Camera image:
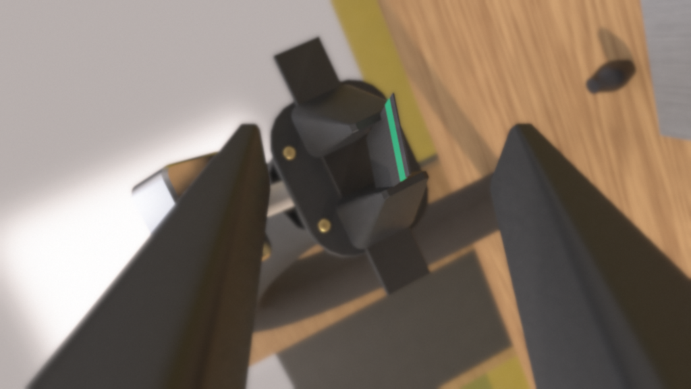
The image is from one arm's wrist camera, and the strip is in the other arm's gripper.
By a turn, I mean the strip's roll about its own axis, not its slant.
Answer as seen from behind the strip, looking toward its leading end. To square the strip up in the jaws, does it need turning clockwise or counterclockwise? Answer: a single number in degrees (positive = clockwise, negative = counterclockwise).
16
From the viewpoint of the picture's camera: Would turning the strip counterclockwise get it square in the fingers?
Yes
